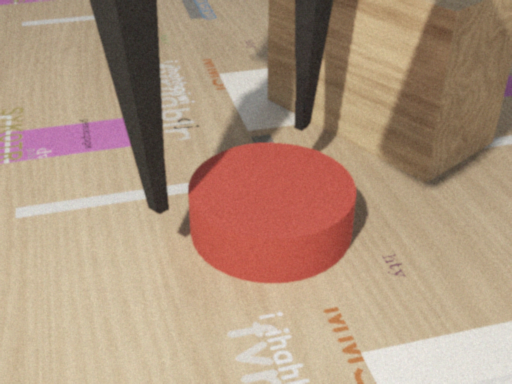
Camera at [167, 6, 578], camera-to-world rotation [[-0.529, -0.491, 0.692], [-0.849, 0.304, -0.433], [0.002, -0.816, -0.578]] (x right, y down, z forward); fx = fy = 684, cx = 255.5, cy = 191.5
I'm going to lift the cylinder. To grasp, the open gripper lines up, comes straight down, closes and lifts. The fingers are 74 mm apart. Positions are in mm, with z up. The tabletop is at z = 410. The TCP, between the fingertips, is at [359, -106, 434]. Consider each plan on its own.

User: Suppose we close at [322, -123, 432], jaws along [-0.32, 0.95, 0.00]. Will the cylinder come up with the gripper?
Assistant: No

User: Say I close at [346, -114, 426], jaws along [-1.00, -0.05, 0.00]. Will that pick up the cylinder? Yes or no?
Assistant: Yes

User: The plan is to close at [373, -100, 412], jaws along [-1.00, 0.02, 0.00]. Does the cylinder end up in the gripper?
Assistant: No
